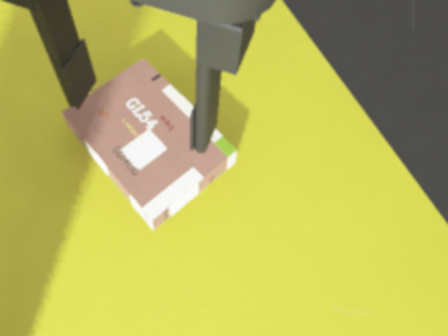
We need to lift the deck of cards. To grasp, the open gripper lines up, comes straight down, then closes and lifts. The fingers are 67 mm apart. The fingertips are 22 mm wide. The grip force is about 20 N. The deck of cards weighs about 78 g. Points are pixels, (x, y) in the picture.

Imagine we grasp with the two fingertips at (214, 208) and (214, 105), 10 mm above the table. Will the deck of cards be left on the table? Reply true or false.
true
